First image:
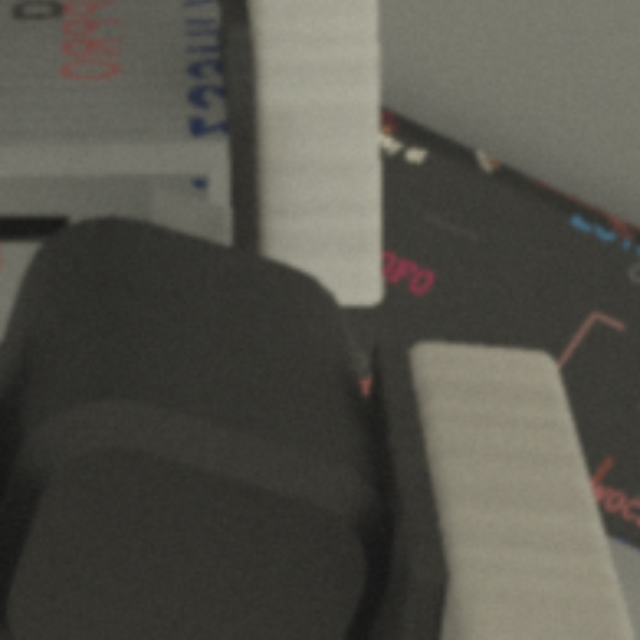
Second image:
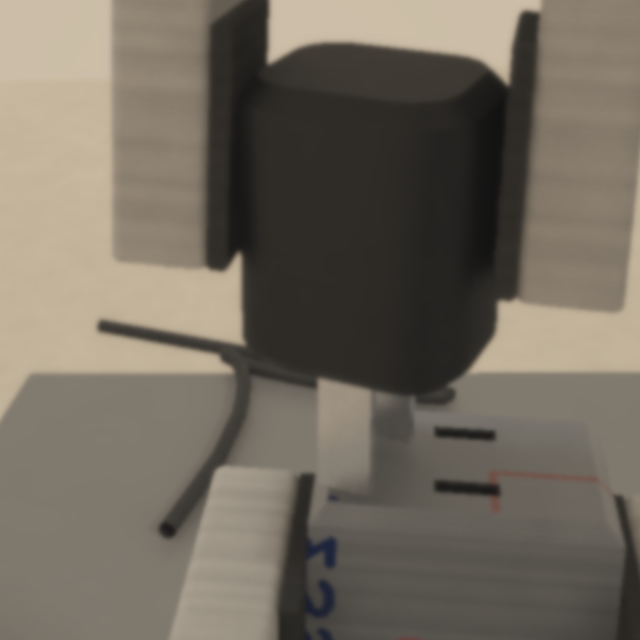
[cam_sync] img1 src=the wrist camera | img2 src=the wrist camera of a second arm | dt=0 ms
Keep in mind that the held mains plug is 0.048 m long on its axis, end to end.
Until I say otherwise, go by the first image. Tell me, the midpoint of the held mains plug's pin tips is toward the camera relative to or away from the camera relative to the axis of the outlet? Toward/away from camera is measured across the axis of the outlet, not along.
toward
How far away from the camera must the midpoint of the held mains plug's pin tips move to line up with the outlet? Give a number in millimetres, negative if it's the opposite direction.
3.8
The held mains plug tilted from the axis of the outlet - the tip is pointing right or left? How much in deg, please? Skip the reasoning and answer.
1° left
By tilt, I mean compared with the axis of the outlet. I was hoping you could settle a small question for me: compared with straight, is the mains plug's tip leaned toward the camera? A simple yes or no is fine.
No
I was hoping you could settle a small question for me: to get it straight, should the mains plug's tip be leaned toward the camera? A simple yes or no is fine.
Yes
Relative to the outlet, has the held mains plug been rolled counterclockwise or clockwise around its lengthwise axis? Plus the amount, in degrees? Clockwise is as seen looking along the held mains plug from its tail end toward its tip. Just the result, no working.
20° clockwise
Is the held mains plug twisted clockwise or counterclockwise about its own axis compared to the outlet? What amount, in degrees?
20° clockwise
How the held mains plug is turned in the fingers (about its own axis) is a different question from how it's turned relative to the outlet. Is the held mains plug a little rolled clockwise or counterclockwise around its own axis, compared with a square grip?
clockwise
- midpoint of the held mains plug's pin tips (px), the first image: (162, 264)
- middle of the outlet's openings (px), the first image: (31, 293)
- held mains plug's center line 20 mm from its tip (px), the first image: (170, 379)
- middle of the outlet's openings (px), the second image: (465, 459)
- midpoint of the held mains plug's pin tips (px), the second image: (367, 462)
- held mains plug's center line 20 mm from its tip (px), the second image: (369, 309)
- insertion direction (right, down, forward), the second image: [-0.01, 0.95, 0.31]
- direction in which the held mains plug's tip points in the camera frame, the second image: [0.01, 0.94, 0.35]
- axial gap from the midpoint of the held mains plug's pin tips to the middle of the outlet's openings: 0.4 mm
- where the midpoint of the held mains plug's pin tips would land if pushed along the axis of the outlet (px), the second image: (366, 466)
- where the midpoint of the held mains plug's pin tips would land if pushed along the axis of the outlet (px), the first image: (162, 261)
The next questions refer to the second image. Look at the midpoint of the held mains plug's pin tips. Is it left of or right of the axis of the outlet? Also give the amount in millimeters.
11.6 mm left
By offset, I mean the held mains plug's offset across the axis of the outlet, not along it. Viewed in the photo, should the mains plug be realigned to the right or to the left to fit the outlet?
Right
